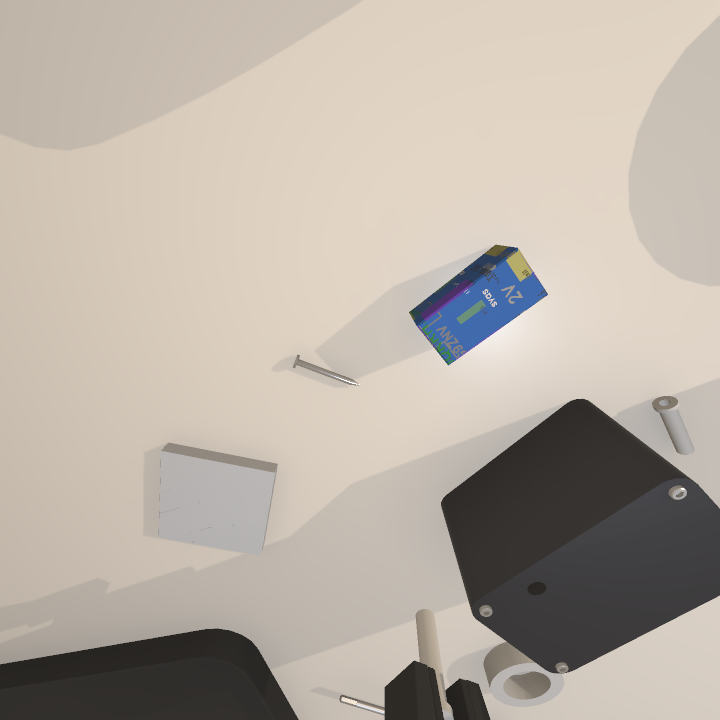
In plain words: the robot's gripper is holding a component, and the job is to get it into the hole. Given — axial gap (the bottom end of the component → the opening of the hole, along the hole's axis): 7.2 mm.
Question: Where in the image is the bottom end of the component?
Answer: (425, 616)
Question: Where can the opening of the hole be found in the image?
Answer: (536, 588)
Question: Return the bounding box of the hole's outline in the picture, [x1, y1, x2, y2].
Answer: [527, 582, 546, 595]
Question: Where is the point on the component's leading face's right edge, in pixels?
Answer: (434, 614)
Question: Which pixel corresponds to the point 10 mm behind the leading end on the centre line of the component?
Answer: (428, 649)
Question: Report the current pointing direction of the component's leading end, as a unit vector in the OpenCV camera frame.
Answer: [0.09, -0.28, 0.96]
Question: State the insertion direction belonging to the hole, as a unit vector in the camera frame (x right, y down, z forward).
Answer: [0.02, -0.36, 0.93]
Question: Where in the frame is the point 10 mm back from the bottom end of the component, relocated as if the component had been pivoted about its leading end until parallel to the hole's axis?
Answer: (430, 651)
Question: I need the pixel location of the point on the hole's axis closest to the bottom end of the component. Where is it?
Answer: (547, 610)
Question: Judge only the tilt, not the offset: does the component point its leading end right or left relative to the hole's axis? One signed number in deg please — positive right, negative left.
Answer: 2
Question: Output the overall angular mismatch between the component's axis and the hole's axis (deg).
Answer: 6°
